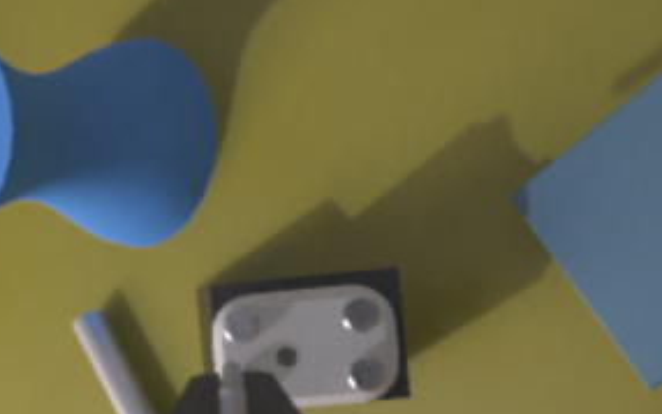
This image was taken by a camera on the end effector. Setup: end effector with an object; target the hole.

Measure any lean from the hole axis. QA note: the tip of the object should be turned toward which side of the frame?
Right
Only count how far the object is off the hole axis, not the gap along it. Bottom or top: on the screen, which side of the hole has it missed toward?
bottom
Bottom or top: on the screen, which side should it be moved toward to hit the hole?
top
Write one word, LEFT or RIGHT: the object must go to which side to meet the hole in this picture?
RIGHT
